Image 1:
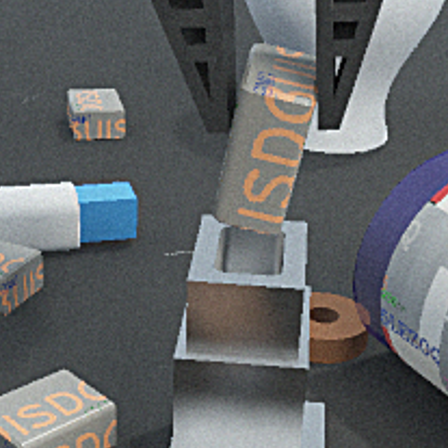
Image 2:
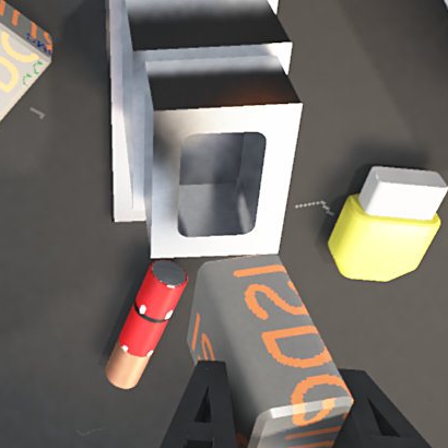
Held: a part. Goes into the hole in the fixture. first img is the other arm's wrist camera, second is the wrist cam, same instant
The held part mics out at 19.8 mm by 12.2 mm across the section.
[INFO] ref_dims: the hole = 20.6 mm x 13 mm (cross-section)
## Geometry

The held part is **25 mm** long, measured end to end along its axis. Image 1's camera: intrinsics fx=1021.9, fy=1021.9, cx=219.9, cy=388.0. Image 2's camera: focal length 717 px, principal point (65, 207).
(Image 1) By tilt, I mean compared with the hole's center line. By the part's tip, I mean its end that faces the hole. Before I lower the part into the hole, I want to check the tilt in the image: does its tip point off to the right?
No

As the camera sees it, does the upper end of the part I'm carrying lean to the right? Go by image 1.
Yes

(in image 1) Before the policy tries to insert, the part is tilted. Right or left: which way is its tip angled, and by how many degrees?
Left, 9 degrees

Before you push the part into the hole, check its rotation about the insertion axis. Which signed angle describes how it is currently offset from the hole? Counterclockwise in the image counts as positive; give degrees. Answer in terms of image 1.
-2°

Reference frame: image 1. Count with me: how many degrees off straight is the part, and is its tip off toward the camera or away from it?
6 degrees, away from the camera.

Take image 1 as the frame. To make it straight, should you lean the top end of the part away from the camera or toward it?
away

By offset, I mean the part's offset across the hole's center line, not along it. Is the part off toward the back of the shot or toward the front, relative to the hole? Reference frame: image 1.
Toward the front

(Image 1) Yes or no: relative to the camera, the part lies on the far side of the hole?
No

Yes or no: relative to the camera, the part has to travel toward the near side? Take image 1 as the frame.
No
